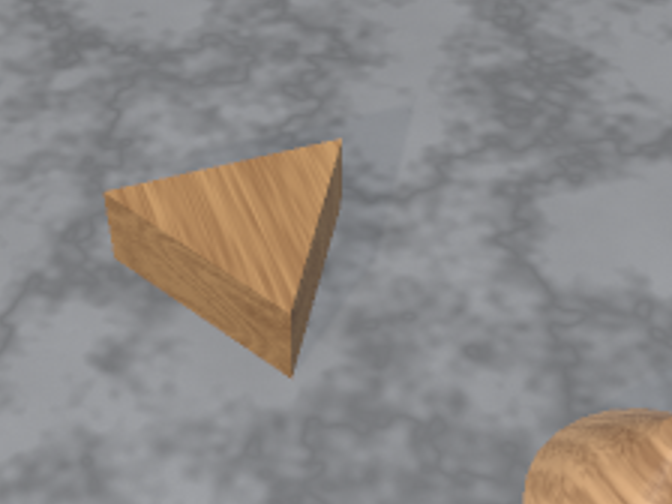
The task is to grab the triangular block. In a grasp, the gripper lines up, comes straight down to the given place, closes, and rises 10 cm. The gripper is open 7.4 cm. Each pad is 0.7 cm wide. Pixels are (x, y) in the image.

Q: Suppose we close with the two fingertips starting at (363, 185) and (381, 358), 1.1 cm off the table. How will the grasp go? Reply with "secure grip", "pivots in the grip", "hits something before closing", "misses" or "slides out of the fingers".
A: misses
